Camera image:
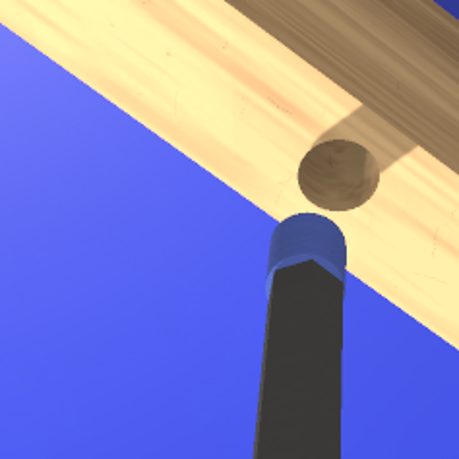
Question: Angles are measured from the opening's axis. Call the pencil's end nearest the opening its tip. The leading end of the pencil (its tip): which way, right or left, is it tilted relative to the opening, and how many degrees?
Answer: Right, 3°
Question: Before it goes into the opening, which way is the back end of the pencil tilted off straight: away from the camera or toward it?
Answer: The back end is tilted 2° toward the camera.
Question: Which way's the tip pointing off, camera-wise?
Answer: Away from the camera.
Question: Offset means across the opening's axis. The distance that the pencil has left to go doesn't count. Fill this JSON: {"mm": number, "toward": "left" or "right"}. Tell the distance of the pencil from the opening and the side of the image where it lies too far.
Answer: {"mm": 4.8, "toward": "left"}
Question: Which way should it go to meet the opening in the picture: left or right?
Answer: Right
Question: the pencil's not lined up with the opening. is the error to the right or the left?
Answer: to the left
